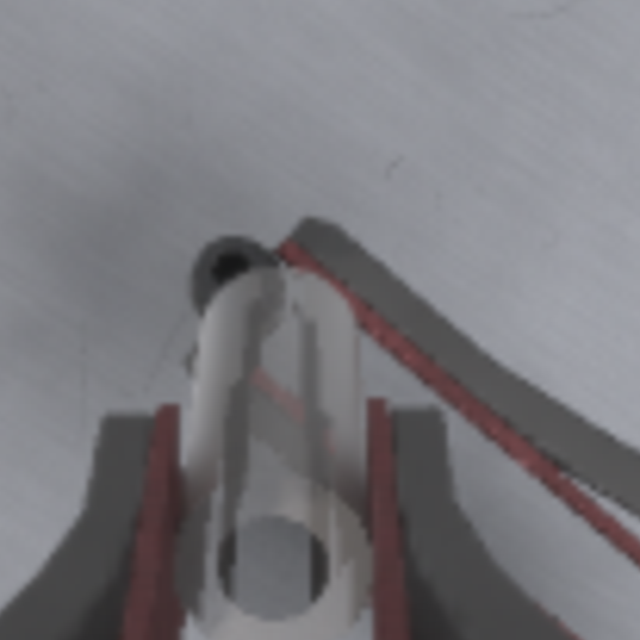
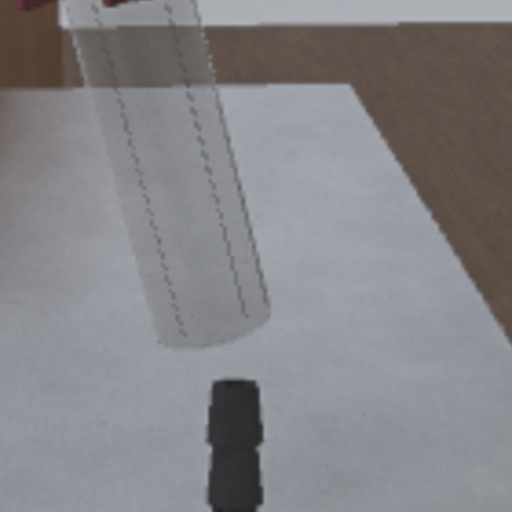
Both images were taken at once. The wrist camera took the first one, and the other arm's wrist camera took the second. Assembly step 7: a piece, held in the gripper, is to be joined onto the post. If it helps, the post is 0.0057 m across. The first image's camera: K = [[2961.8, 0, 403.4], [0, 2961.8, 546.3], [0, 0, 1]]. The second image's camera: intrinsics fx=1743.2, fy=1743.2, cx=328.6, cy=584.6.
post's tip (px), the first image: (232, 271)
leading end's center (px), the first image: (279, 342)
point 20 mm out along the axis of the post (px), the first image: (228, 257)
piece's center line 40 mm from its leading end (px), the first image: (274, 545)
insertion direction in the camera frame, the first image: [-0.04, -0.05, 1.00]
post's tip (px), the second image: (235, 382)
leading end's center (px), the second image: (214, 327)
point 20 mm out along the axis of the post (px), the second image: (235, 169)
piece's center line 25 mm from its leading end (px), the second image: (143, 54)
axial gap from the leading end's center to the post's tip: 6.2 mm
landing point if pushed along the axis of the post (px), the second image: (214, 393)
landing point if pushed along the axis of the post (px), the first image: (279, 344)
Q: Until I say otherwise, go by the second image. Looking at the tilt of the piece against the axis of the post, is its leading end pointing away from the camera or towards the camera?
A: away
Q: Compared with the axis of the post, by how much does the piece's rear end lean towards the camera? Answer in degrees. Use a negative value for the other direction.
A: +11
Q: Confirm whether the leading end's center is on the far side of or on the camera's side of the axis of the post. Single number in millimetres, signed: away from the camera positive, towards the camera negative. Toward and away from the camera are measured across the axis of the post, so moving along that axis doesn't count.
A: -5.7
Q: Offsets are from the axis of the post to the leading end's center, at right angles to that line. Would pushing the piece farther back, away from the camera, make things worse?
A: No
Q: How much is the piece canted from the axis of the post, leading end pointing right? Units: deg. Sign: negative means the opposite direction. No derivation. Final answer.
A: +14
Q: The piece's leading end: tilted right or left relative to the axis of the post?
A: right
